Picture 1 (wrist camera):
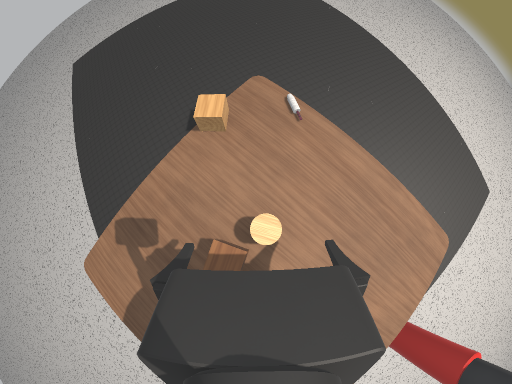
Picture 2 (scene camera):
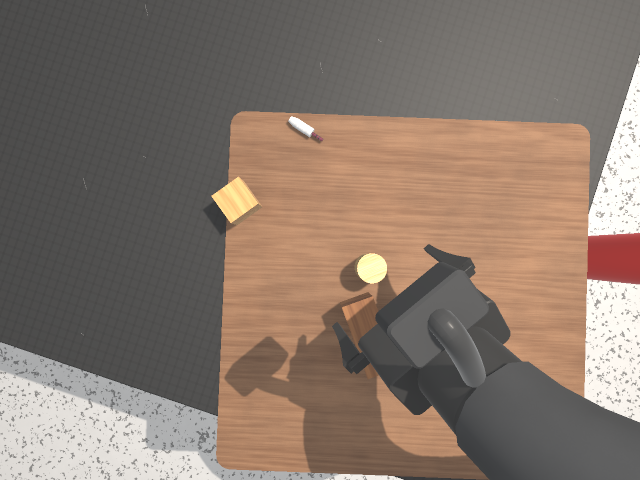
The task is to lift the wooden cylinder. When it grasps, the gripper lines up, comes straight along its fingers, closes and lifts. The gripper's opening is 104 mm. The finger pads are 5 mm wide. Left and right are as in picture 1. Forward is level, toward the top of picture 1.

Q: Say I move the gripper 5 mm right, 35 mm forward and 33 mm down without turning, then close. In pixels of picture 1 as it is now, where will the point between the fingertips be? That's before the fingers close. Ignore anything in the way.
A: [264, 206]

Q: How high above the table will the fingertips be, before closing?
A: 37 mm

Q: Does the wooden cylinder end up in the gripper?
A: No

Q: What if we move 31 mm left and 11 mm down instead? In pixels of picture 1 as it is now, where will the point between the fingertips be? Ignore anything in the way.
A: [221, 244]

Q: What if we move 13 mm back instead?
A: [259, 261]
